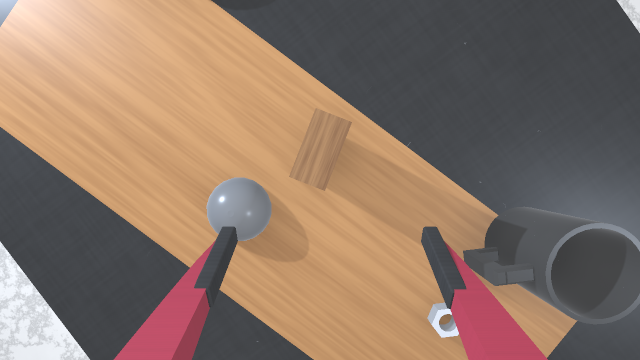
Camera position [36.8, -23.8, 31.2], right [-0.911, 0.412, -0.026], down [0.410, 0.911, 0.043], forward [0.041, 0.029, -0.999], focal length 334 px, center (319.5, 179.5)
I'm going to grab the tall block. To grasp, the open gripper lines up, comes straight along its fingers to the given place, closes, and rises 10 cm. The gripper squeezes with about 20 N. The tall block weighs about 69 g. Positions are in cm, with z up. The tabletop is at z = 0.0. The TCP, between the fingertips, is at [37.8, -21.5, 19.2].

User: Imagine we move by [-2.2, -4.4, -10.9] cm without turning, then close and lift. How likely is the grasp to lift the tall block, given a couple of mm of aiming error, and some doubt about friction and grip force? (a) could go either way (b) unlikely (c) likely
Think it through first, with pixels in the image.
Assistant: Open fingertips: [281, 130] and [380, 129]
Their height above the table: 8.3 cm
Way in: clear.
The fingers overlap it by 2.5 cm from their tips.
Width at the pads: 3.0 cm
Once gripped, the pads press on it about 10° from head-on.
Weight: about 69 g
Center of mass: [322, 152]
The pads can hold that.
Answer: c
